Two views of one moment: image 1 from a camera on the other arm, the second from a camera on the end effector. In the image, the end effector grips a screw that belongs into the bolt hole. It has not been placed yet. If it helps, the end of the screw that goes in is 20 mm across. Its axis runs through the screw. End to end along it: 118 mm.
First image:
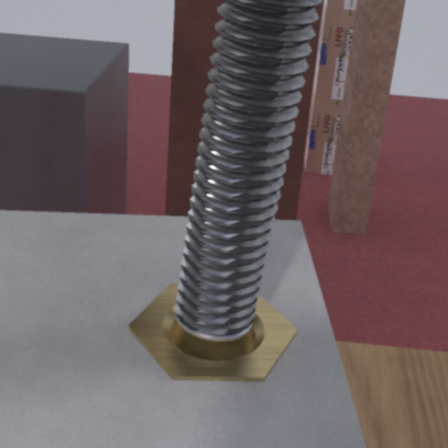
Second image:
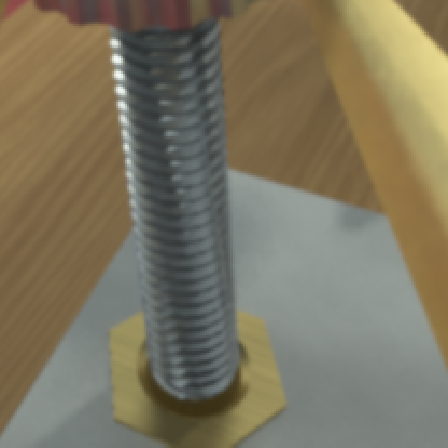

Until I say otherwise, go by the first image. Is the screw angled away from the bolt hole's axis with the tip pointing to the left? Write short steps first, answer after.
Tip at (213, 319)
50 mm back along its center line: (247, 129)
If it were straight, that would be at (232, 130)
The difference has a component of 14.8 px to the right
At about 4.74 px/mm, that's 14.8 / 4.74 = 3.1 mm
Its tail end leans asin(3.1 / 50) = 4° that way, so its tip points to the left
Answer: yes
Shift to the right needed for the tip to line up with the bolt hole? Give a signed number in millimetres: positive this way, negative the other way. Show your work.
Tip at (213, 319), bolt hole at (213, 327)
Gap along the axis ≈ 2.2 mm
Pushed straight in, it lands at (212, 326)
Its miss has a component of 1.2 px to the left
Scale that way ≈ 4.04 px/mm
Offset = 1.2 / 4.04 = 0.3 mm
Answer: +0.3
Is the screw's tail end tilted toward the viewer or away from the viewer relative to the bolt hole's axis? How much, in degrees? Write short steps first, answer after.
If it were straight, the screw would be seen about 53° from end-on
It's seen about 55° from end-on
Its tail end leans 55 - 53 = 2° away from the viewer, so its tip points toward the viewer
Answer: 2° away
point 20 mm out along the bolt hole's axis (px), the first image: (220, 260)
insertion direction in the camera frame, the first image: [-0.07, 0.81, 0.59]
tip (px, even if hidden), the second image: (194, 360)
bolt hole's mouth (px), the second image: (193, 365)
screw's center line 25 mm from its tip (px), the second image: (186, 276)
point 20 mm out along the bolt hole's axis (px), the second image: (194, 299)
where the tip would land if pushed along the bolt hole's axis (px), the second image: (193, 367)
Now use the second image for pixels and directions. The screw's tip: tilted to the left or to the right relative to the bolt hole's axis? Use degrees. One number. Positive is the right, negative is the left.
+4
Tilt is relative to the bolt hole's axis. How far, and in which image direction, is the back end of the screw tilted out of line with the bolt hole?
4° to the left
